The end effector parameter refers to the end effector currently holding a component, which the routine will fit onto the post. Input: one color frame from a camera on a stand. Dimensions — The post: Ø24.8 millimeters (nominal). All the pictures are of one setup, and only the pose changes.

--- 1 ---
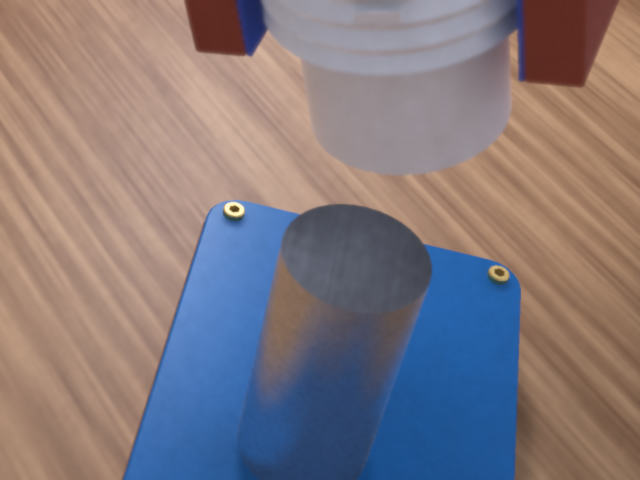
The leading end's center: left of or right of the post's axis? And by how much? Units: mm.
right, 1.4 mm
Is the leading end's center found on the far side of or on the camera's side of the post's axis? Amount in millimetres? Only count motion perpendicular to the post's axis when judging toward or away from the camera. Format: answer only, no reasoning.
far side, 2.5 mm
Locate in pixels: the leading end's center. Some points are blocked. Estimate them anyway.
(410, 110)
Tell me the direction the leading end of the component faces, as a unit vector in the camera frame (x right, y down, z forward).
[0.12, 0.72, 0.68]
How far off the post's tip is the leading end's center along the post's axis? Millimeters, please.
28.6 mm

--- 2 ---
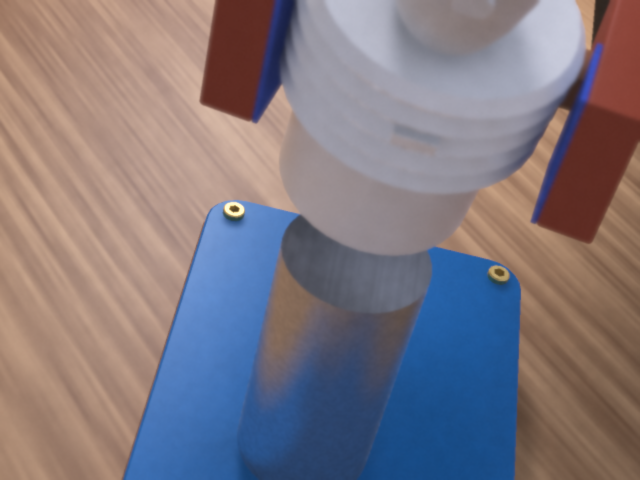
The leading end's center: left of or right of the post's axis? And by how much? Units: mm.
left, 0.9 mm
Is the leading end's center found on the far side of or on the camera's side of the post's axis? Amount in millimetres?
camera's side, 2.1 mm
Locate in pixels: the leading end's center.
(375, 174)
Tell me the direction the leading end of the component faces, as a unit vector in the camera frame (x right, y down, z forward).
[-0.22, 0.57, 0.79]
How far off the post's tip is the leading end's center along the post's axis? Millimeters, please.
18.8 mm

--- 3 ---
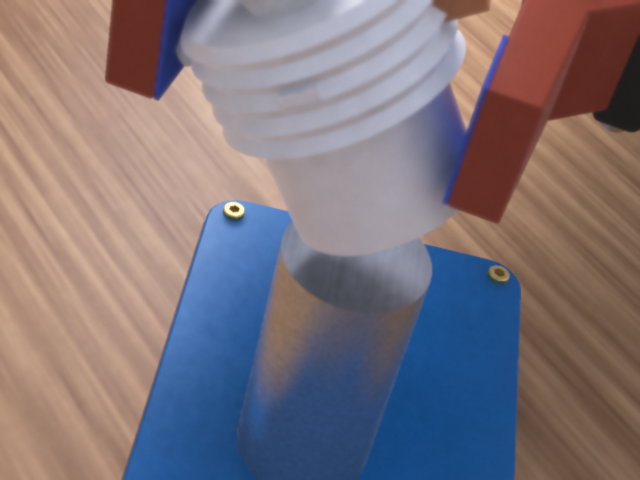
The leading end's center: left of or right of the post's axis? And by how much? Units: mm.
right, 1.8 mm
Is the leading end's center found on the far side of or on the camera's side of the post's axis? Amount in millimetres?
camera's side, 0.3 mm
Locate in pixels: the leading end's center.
(387, 196)
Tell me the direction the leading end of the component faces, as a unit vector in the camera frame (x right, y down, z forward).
[0.35, 0.78, 0.52]
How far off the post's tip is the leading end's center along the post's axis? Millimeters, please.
13.9 mm

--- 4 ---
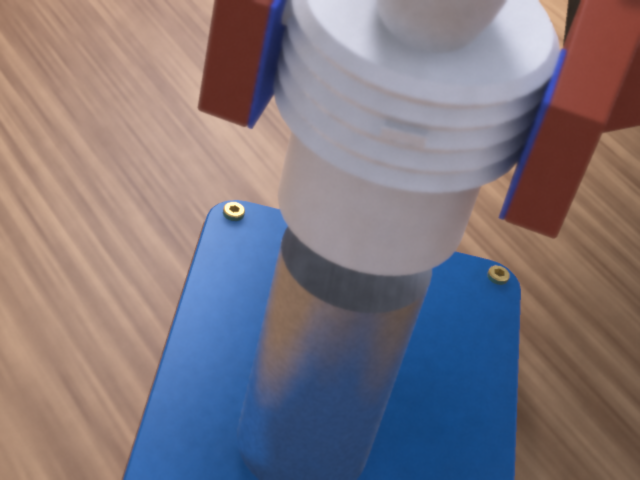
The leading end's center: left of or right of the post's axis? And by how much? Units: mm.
0.0 mm
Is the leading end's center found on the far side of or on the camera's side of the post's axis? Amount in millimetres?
0.0 mm
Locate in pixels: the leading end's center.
(371, 208)
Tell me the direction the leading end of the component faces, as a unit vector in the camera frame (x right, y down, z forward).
[-0.19, 0.71, 0.67]
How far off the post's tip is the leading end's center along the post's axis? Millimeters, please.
10.4 mm

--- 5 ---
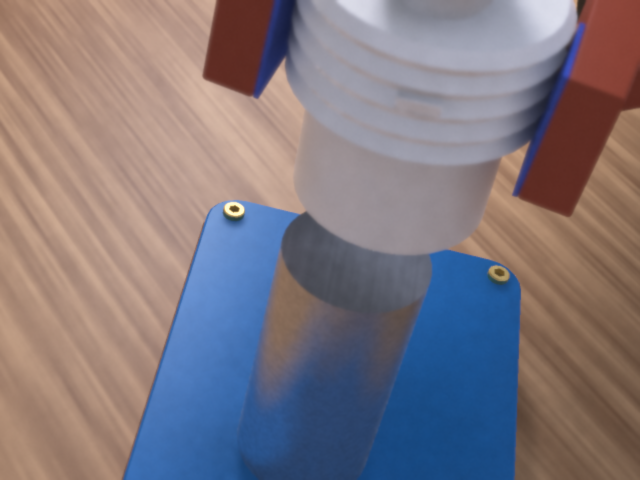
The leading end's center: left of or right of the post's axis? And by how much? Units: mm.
right, 1.8 mm
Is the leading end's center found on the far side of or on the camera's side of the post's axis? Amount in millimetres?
camera's side, 0.8 mm
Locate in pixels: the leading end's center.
(389, 189)
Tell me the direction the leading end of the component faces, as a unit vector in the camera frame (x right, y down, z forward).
[-0.15, 0.73, 0.67]
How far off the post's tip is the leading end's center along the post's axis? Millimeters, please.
15.9 mm
